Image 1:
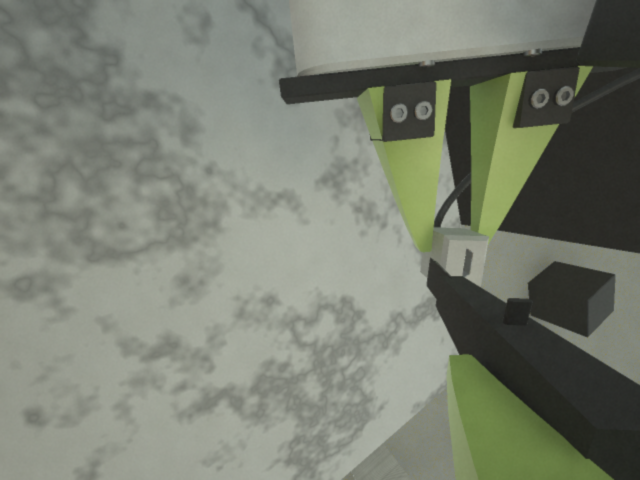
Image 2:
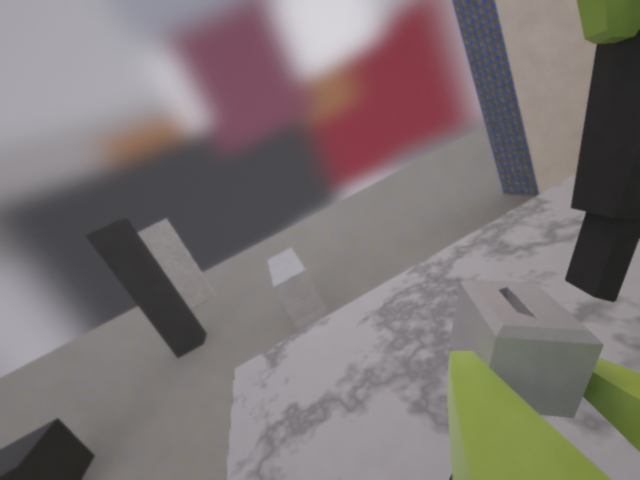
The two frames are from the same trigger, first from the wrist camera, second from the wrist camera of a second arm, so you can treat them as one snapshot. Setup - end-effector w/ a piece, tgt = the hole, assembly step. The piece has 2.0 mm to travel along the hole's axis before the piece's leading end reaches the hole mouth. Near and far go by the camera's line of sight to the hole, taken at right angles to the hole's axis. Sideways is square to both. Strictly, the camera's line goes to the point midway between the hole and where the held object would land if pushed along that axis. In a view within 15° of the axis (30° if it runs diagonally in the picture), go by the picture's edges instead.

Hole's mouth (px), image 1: (467, 263)
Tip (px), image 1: (431, 271)
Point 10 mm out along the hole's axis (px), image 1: (482, 271)
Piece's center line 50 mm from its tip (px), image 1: (509, 360)
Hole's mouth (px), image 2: (514, 300)
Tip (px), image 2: (584, 289)
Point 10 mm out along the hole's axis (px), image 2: (525, 259)
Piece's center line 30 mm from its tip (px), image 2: (633, 145)
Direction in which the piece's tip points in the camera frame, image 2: [-0.05, 0.96, 0.28]
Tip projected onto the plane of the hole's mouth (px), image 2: (581, 297)
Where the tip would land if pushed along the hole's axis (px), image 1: (429, 269)
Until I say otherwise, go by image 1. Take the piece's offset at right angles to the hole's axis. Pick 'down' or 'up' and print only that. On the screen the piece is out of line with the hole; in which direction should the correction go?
up
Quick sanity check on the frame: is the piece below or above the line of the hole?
Below
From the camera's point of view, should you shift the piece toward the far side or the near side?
The far side
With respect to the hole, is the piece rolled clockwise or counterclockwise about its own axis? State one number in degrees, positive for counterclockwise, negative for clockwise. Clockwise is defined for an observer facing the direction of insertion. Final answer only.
1.4
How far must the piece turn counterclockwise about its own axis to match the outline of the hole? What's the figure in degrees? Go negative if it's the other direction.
-1.4
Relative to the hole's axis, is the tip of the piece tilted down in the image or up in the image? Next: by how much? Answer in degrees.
Up, 5.7°
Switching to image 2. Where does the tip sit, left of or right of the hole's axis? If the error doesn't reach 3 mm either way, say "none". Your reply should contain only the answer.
Right
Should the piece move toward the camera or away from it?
toward
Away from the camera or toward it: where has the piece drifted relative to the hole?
Away from it
